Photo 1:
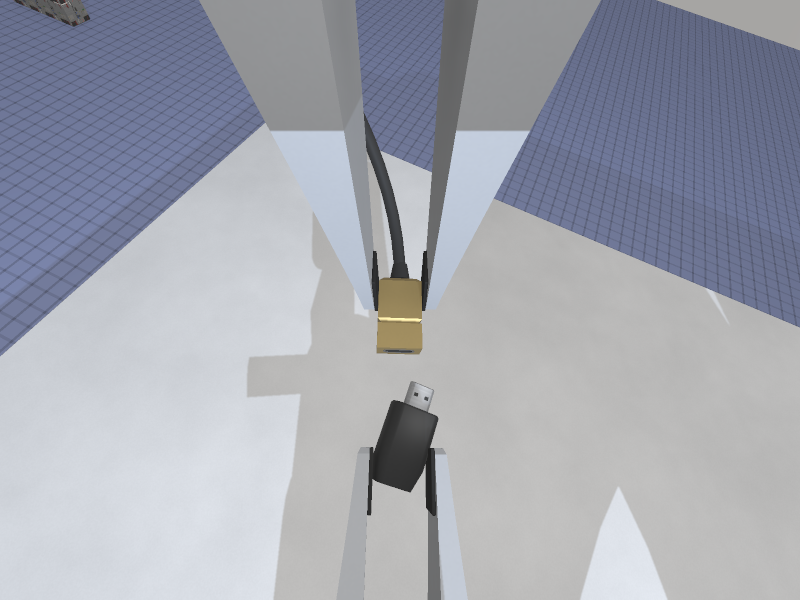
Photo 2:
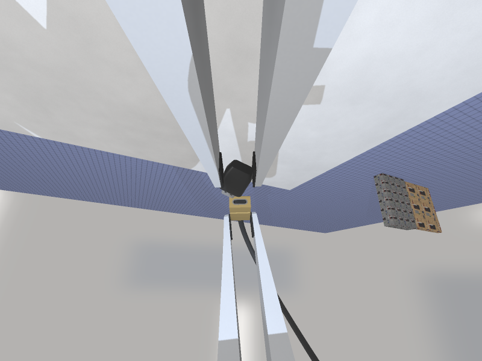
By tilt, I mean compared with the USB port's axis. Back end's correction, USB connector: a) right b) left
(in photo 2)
b

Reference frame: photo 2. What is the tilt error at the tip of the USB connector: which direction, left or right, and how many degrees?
Left, 18.3°

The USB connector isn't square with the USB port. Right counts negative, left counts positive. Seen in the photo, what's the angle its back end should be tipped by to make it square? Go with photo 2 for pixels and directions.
18.3°

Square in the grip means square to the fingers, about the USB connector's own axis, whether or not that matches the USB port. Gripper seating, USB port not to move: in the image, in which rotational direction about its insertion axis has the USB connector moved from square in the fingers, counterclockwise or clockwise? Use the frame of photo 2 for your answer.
Clockwise

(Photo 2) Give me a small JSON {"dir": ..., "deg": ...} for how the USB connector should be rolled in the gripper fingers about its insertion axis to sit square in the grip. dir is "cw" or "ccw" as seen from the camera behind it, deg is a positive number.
{"dir": "ccw", "deg": 20.2}

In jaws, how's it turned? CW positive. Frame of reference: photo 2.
+20.2°

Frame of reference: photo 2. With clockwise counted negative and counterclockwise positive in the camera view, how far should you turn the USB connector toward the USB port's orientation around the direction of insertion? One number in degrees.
+20.5°

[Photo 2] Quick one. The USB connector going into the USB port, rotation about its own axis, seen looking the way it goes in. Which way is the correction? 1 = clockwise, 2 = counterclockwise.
2

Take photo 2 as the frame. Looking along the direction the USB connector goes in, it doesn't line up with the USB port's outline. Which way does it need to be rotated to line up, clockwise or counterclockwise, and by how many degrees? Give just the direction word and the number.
counterclockwise 20.5

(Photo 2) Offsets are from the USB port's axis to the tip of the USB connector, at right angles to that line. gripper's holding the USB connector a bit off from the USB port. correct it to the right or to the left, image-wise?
to the right
